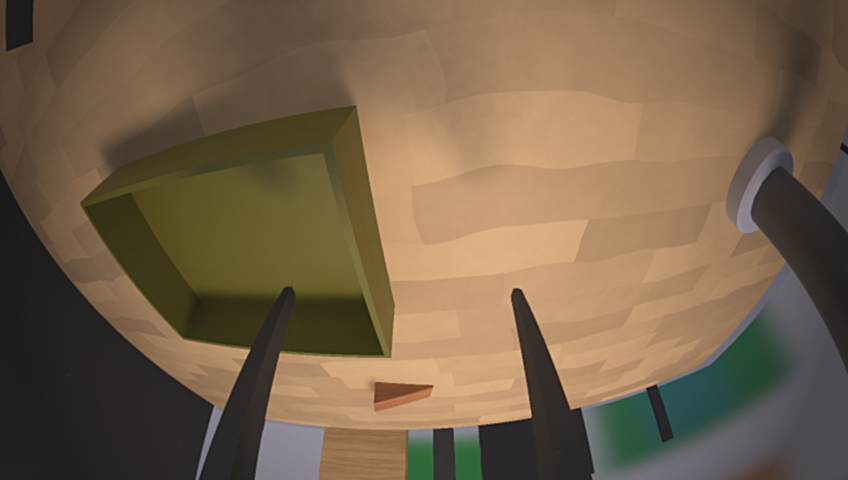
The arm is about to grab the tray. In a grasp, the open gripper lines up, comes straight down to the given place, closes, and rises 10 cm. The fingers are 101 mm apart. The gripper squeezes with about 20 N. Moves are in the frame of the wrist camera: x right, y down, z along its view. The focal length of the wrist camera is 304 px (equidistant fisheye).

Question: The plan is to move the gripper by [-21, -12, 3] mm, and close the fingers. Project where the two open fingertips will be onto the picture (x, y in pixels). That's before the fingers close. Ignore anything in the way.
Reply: [259, 263] and [466, 266]

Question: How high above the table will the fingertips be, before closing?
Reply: 49 mm

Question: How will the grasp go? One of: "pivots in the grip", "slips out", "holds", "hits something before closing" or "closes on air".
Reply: closes on air

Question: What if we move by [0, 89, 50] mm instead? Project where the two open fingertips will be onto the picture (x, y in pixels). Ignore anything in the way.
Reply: [335, 402] and [482, 405]

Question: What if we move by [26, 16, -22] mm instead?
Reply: [333, 342] and [580, 335]

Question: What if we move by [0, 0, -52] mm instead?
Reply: [230, 313] and [560, 319]

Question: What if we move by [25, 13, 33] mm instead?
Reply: [359, 305] and [535, 303]

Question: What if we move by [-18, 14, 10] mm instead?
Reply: [273, 311] and [469, 317]

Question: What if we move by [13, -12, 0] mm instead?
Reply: [318, 265] and [538, 265]
